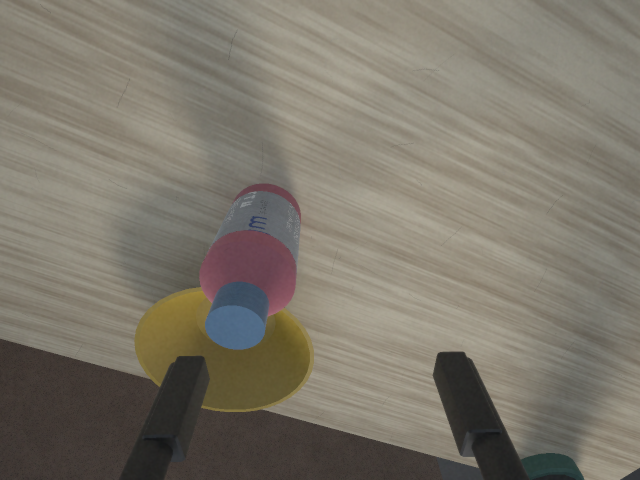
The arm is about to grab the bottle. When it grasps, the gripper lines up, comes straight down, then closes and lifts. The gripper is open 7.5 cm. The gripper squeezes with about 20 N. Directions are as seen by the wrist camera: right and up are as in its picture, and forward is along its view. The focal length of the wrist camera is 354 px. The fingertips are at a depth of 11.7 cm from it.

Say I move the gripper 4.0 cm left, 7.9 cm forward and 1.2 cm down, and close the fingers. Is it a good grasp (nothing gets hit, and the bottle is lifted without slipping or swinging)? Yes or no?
No

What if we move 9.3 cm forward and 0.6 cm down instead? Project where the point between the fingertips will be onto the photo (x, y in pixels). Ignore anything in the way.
[320, 320]

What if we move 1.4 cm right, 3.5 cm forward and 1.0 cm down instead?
[352, 359]

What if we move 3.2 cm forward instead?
[320, 338]

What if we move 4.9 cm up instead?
[320, 217]

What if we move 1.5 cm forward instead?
[321, 351]

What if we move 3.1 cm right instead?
[413, 365]

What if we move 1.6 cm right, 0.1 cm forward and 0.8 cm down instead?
[369, 388]

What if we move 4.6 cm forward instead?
[320, 330]
